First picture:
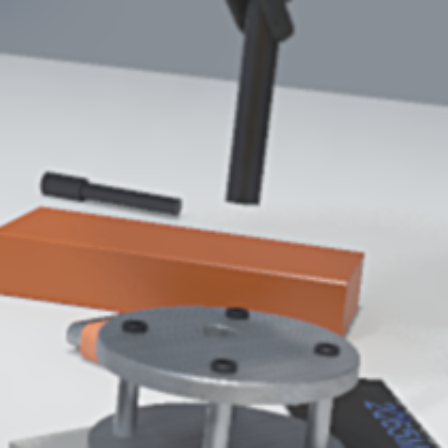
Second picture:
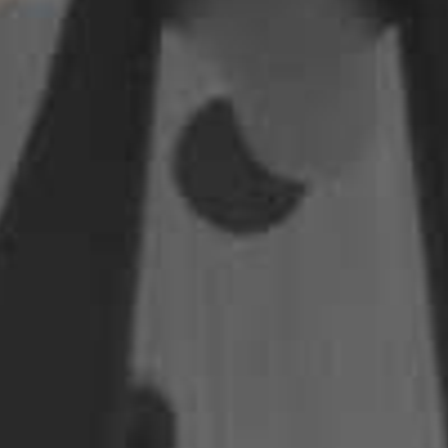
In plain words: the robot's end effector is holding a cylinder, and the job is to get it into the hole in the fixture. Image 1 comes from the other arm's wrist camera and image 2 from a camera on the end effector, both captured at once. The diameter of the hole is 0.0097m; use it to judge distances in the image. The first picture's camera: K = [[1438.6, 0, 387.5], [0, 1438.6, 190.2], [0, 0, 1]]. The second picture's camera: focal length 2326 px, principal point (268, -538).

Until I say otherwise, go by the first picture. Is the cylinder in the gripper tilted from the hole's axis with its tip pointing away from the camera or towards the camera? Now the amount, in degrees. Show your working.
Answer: If it were straight, the cylinder would be seen about 79° from end-on
It's seen about 82° from end-on
Its tail end leans 82 - 79 = 3° away from the camera, so its tip points towards the camera
So: 3 degrees towards

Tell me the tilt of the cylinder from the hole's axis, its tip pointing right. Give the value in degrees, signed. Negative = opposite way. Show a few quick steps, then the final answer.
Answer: Tip at (242, 202)
30 mm back along its center line: (258, 68)
If it were straight, that would be at (257, 68)
The difference has a component of 1.4 px right
At about 4.59 px/mm, that's 1.4 / 4.59 = 0.3 mm
Its tail end leans asin(0.3 / 30) = 1° that way, so its tip points left
So: -1

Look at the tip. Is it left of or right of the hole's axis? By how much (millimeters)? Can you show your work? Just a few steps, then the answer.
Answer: Tip at (242, 202), hole at (216, 331)
Gap along the axis ≈ 30.8 mm
Pushed straight in, it lands at (227, 336)
Its miss has a component of 11.8 px right
Scale that way ≈ 4.44 px/mm
Offset = 11.8 / 4.44 = 2.7 mm
So: 2.7 mm right

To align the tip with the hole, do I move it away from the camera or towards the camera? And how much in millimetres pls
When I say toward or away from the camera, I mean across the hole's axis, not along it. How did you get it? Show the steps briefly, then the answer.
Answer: Tip at (242, 202), hole at (216, 331)
Gap along the axis ≈ 30.8 mm
Pushed straight in, it lands at (227, 336)
Its miss has a component of 4.0 px towards the camera
Scale that way ≈ 1.22 px/mm
Offset = 4.0 / 1.22 = 3.3 mm
So: 3.3 mm away

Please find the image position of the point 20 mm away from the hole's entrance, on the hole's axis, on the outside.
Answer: (225, 245)

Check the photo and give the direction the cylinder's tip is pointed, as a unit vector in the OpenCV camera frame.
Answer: [-0.13, 0.99, 0.11]

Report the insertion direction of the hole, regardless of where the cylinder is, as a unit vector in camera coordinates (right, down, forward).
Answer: [-0.12, 0.98, 0.17]

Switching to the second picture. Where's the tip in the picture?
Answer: (308, 109)

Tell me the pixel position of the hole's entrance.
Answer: (242, 158)

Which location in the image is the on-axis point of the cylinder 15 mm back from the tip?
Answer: (301, 64)

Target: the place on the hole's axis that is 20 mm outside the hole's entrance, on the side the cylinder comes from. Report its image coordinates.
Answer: (237, 128)

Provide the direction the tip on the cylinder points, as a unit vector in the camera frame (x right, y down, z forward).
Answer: [0.04, 0.41, 0.91]

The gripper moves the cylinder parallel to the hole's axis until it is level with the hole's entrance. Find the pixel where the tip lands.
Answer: (304, 158)
